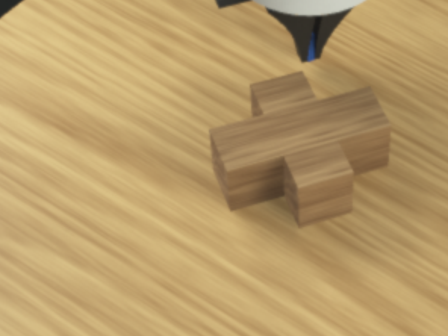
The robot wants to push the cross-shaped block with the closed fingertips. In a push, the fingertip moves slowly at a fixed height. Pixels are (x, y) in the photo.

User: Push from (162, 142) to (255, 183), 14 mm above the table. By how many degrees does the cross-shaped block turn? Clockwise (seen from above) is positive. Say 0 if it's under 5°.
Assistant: -24

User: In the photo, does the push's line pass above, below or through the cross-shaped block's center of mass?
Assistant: Below it

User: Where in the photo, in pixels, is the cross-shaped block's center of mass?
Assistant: (300, 148)
